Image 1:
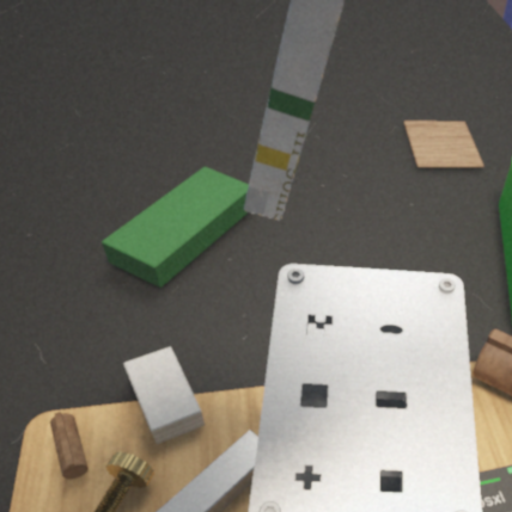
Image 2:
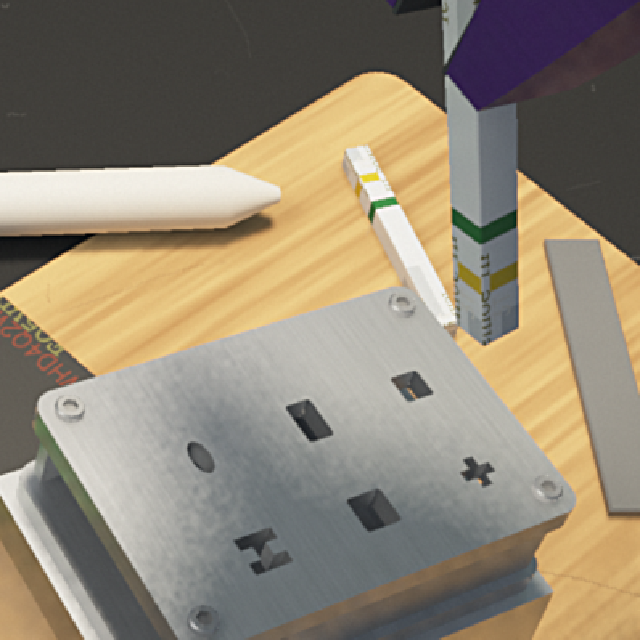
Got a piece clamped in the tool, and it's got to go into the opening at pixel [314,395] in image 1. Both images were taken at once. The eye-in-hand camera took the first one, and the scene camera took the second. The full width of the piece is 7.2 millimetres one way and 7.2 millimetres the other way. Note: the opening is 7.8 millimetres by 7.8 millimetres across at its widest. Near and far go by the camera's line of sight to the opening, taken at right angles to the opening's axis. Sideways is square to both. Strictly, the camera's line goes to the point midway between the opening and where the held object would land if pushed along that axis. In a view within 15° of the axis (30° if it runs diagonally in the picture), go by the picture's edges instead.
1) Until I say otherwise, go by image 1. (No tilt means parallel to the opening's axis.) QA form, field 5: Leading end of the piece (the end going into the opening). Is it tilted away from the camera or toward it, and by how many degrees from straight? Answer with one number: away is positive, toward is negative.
-11°
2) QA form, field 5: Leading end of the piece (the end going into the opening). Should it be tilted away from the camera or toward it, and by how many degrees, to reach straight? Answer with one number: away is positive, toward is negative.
11°
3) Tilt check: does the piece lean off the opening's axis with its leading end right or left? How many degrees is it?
17 degrees left
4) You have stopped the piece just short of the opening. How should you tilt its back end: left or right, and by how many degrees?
Left, 17°
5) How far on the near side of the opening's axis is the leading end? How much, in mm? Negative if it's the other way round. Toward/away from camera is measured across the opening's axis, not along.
-8.6
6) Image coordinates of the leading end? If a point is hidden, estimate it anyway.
(263, 206)
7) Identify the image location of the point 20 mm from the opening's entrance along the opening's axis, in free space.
(314, 359)
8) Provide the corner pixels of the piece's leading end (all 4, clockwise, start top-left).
(249, 194), (280, 202), (278, 220), (246, 211)
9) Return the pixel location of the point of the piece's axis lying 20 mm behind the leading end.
(289, 108)
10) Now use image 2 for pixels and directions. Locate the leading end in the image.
(487, 327)
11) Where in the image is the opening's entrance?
(373, 509)
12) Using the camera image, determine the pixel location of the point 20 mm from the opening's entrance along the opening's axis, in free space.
(405, 442)
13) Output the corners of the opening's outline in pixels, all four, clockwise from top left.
(344, 500), (379, 487), (402, 519), (368, 532)
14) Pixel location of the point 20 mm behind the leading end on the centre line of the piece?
(484, 226)
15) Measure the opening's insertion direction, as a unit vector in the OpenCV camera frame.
[-0.19, 0.68, 0.71]
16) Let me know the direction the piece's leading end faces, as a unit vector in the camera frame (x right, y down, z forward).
[0.14, 0.77, 0.62]
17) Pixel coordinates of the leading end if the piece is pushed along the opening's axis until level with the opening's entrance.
(371, 565)
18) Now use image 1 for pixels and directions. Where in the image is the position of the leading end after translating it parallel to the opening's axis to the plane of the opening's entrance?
(281, 371)
